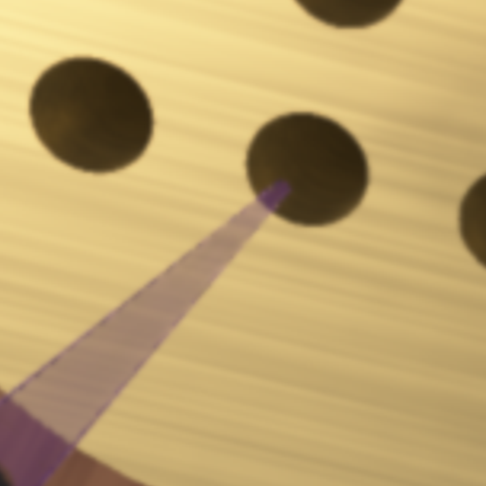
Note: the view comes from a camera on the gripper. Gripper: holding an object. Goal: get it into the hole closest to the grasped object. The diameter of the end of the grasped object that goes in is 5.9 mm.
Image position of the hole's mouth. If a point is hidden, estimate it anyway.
(307, 169)

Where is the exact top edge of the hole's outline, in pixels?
(301, 111)

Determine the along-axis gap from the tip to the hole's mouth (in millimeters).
8.4

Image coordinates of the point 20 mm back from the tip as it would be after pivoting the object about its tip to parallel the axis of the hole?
(168, 294)

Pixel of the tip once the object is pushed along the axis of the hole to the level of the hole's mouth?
(321, 151)

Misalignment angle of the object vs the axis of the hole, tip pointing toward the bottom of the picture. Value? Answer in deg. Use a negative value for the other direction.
-0.7

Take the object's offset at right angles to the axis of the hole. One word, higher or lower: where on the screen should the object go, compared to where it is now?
lower

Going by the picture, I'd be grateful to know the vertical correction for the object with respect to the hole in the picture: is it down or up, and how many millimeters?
Down, 1.7 mm
